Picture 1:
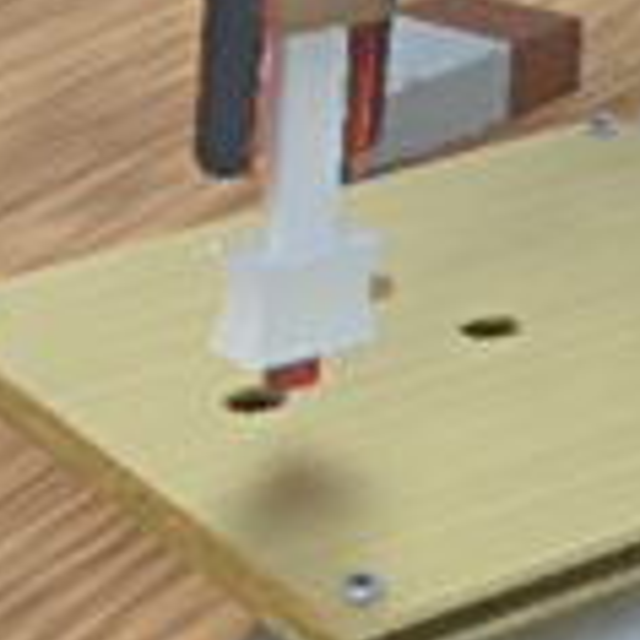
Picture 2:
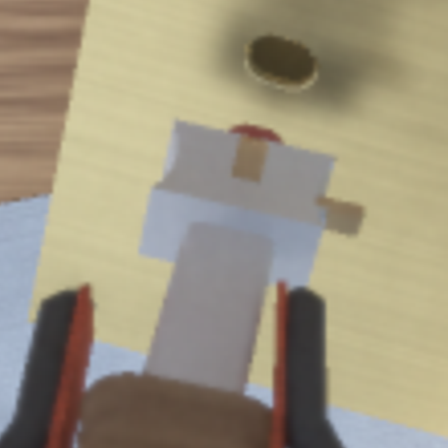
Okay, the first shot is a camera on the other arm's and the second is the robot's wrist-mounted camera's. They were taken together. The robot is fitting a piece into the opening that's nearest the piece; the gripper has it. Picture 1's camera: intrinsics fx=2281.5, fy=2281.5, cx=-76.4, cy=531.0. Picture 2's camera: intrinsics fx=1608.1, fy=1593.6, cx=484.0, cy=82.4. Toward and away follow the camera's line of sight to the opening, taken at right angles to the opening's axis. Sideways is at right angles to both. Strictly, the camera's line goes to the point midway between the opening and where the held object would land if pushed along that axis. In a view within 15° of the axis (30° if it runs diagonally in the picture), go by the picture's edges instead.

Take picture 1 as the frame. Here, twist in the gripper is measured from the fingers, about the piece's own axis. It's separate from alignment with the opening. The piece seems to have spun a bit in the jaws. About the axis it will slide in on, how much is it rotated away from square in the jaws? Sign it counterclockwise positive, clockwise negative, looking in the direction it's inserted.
-12°
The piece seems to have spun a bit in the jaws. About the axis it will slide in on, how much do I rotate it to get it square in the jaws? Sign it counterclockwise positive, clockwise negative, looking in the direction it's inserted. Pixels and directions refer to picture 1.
12°
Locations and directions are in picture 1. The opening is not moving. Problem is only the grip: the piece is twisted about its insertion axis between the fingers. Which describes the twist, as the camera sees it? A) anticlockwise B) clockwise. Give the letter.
B
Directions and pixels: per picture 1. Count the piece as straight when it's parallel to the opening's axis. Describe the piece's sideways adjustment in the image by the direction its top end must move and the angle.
Left, 3°
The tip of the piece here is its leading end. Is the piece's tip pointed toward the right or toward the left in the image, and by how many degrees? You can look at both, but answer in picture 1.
Toward the left, 3°
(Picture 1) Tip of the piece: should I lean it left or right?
Right.
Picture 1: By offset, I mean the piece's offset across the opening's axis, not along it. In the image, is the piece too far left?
No
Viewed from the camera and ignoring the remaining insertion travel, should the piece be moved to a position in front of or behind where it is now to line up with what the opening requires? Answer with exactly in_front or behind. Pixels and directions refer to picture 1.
behind
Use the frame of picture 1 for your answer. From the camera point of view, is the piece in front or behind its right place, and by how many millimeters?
In front, 6.4 mm
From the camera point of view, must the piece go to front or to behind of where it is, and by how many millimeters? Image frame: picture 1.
To behind, 6.4 mm
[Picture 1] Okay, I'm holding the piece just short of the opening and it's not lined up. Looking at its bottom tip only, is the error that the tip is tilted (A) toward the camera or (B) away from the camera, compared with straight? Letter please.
A
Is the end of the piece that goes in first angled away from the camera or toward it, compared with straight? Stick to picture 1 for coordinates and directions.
toward
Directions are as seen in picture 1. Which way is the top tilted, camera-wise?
Away from the camera.
